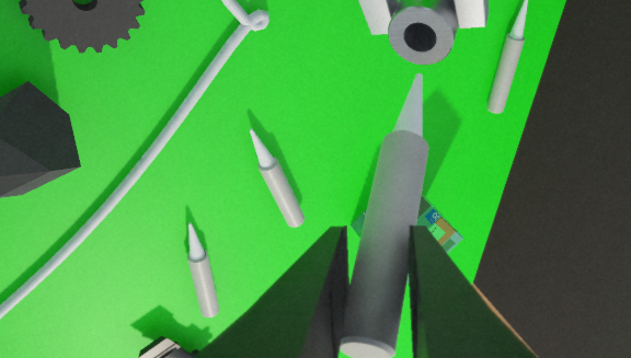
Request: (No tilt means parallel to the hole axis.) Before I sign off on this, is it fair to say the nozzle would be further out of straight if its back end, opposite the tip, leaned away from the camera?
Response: Yes
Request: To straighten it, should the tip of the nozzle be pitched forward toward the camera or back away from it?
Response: The tip should be pitched back away from the camera.
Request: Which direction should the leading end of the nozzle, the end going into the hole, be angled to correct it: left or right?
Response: right
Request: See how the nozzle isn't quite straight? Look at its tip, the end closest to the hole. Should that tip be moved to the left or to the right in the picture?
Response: Right
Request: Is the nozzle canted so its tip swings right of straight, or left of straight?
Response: Left
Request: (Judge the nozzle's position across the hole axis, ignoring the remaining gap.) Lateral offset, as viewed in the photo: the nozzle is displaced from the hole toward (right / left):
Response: Right
